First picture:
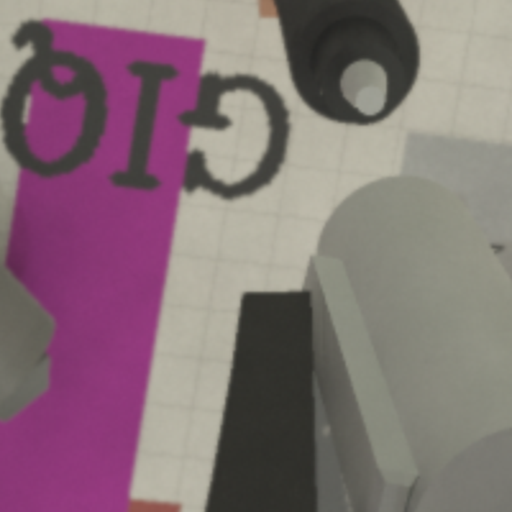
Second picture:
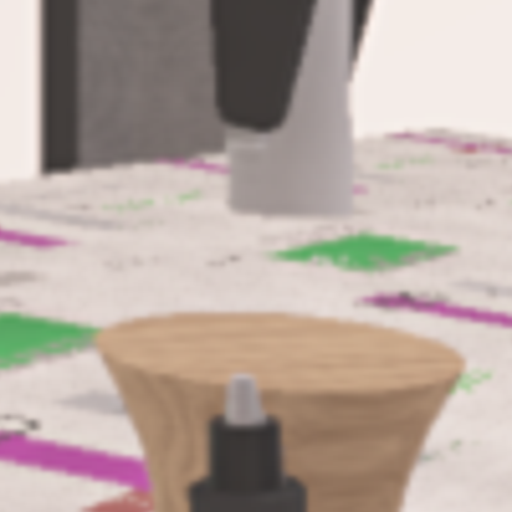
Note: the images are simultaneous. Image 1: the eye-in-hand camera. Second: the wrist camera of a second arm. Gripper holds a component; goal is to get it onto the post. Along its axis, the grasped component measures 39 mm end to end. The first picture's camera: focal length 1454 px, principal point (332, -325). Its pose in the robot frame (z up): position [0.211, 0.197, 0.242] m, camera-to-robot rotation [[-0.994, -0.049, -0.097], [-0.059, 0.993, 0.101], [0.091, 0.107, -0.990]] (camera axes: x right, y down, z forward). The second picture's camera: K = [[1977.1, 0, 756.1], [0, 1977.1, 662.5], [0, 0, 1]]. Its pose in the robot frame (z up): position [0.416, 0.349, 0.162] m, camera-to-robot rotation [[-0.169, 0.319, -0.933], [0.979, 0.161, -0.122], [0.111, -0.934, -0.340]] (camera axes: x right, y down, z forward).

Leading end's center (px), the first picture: (398, 257)
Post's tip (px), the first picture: (370, 100)
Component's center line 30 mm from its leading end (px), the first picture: (488, 459)
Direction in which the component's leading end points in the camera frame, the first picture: [-0.15, -0.04, 0.99]
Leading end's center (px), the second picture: (290, 213)
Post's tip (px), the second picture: (242, 377)
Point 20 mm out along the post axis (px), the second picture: (234, 209)
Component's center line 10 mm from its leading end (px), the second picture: (289, 125)
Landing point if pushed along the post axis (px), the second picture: (296, 380)
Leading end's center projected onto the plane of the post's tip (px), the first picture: (369, 169)

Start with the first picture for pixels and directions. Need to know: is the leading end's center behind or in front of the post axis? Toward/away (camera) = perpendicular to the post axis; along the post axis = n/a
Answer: Behind

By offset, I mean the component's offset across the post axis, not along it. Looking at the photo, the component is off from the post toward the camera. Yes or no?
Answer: No

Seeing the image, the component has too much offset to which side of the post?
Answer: The left

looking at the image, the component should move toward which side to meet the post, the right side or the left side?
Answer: the right side

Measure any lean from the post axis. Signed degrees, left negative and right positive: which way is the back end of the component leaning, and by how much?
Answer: +3°
